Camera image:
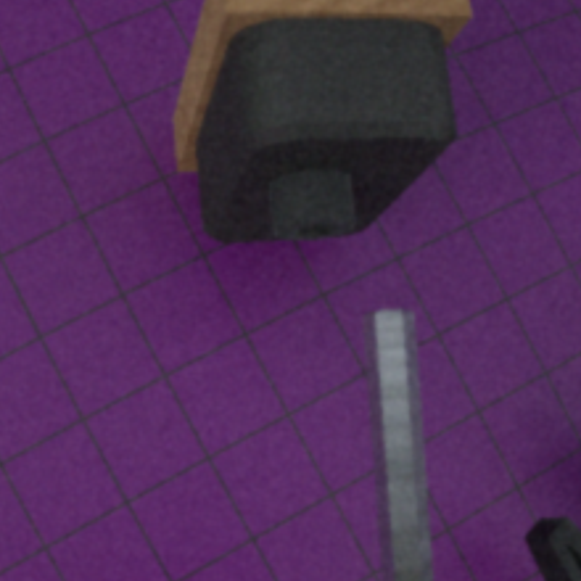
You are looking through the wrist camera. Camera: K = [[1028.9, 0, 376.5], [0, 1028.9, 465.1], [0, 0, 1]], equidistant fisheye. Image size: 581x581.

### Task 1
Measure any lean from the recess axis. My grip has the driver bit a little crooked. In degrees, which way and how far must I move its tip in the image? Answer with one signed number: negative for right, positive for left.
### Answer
2°
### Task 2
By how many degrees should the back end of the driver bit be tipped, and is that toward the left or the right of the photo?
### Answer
2°, toward the right.
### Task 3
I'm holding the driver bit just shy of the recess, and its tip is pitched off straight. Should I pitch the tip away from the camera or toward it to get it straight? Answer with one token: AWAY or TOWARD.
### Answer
AWAY
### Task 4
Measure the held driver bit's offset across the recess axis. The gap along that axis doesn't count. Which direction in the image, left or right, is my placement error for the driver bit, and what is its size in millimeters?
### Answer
Right, 7.3 mm
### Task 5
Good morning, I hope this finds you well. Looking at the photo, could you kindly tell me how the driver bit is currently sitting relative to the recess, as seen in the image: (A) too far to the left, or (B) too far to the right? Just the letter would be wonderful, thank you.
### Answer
B
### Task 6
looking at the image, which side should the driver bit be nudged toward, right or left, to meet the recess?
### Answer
left
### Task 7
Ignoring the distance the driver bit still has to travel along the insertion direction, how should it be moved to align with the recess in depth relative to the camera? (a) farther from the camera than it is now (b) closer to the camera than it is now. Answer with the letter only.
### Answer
a
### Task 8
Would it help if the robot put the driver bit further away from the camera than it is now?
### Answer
Yes
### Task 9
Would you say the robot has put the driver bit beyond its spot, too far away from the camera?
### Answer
No
